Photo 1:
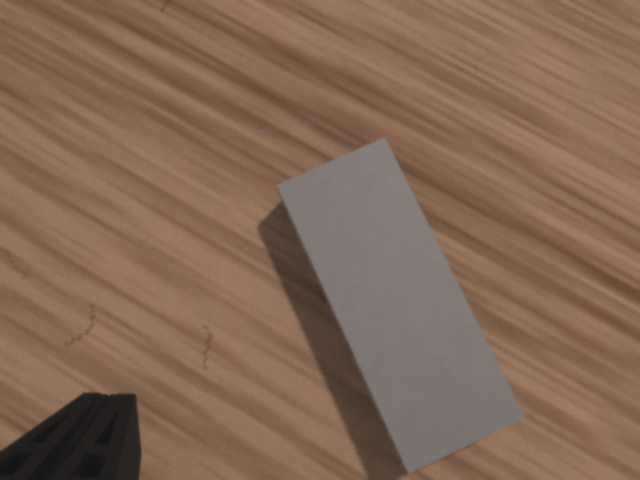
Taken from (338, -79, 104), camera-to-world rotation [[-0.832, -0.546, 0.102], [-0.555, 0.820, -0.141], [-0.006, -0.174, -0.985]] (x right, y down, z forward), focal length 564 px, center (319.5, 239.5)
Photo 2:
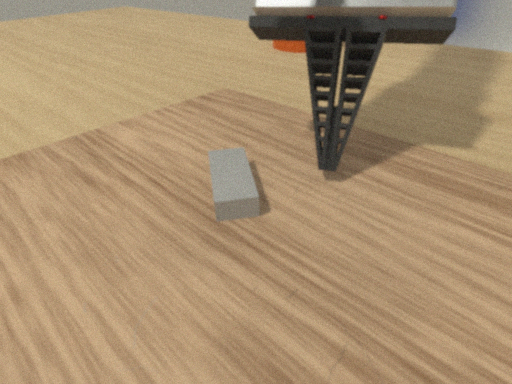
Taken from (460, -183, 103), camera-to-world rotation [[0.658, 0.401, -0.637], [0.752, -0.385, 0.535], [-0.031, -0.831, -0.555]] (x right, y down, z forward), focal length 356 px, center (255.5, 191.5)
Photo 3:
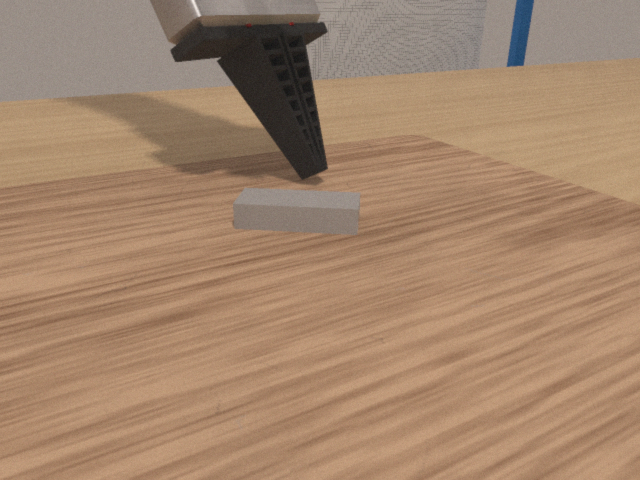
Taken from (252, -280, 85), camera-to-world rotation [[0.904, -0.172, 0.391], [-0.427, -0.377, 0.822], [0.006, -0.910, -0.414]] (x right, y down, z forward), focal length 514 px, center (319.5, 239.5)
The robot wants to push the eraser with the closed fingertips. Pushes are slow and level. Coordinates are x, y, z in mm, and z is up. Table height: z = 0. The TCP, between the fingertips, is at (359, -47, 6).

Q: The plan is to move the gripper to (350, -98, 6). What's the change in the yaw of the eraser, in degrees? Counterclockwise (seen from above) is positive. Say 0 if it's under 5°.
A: -22
